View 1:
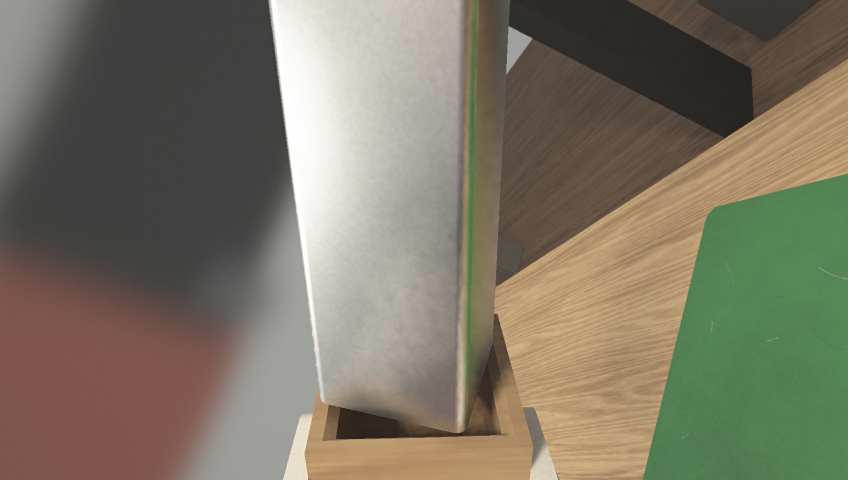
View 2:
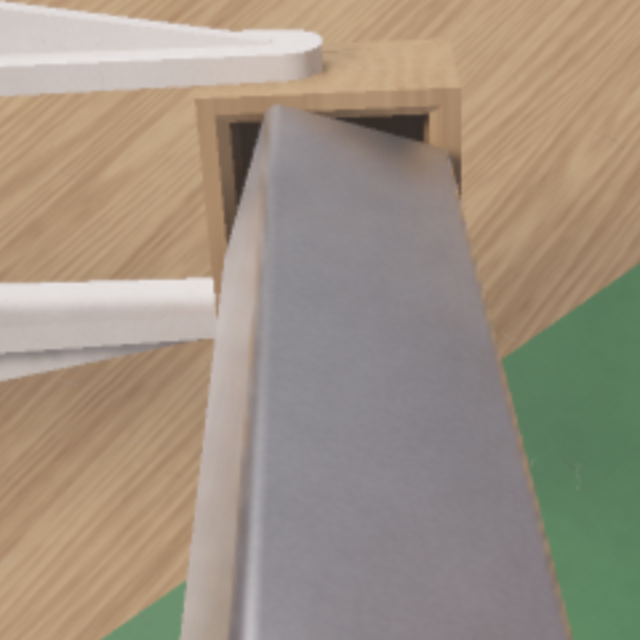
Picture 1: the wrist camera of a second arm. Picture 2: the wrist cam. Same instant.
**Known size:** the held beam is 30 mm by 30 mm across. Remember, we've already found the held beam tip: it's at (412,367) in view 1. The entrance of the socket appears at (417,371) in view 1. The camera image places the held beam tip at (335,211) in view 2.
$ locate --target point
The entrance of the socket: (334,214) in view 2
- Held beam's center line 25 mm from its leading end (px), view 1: (409,264)
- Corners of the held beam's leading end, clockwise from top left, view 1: (373,317), (494,337), (465,435), (316,401)
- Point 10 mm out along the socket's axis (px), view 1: (416,334)
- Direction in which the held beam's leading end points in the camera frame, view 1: [0.02, 0.90, 0.43]
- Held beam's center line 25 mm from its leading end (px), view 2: (339,282)
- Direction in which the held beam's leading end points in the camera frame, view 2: [-0.05, -0.46, 0.89]
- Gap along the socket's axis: 1.1 mm
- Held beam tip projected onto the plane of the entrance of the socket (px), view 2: (335,208)
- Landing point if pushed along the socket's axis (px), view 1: (412,371)

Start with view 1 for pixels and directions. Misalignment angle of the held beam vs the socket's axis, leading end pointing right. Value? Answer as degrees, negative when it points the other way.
0

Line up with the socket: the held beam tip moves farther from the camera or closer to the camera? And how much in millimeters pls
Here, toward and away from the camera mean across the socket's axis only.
0.2 mm closer

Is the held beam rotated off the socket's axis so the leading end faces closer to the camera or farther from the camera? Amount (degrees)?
1° closer

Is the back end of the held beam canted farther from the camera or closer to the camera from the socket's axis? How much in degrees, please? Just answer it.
1° farther

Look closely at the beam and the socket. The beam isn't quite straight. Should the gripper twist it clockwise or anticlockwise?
anticlockwise

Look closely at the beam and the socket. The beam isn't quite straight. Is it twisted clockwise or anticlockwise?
clockwise

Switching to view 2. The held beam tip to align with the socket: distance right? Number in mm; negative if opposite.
-0.2
